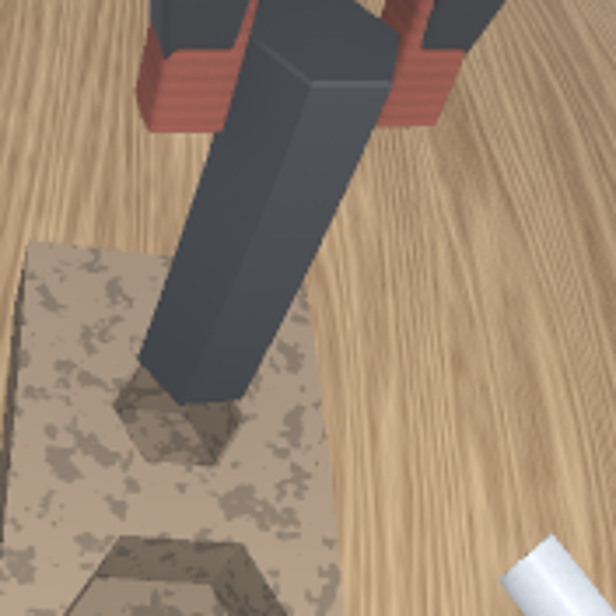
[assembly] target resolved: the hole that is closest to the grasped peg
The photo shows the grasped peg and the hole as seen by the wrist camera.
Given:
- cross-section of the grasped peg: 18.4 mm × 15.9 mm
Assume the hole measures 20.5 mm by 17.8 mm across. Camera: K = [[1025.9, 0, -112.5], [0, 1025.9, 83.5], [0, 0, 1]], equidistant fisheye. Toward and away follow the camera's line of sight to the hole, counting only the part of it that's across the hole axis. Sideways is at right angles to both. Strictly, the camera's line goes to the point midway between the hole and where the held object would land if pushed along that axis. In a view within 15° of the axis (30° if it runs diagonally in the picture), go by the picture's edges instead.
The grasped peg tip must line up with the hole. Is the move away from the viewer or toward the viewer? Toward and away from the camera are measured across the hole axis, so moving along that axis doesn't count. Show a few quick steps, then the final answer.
Tip at (197, 357), hole at (180, 408)
Gap along the axis ≈ 9.9 mm
Pushed straight in, it lands at (180, 394)
Its miss has a component of 12.8 px away from the viewer
Scale that way ≈ 5.47 px/mm
Offset = 12.8 / 5.47 = 2.3 mm
=> toward

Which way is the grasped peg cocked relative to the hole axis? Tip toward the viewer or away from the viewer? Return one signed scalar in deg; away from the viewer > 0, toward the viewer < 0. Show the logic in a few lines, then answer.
If it were straight, the grasped peg would be seen about 38° from end-on
It's seen about 37° from end-on
Its upper end leans 38 - 37 = 1° toward the viewer, so its tip points away from the viewer
=> 1

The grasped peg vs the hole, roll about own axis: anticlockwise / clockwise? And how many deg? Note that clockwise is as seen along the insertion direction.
10 degrees anticlockwise
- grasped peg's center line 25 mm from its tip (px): (245, 246)
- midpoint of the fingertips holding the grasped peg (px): (291, 110)
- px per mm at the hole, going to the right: 6.6
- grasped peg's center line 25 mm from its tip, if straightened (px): (249, 244)
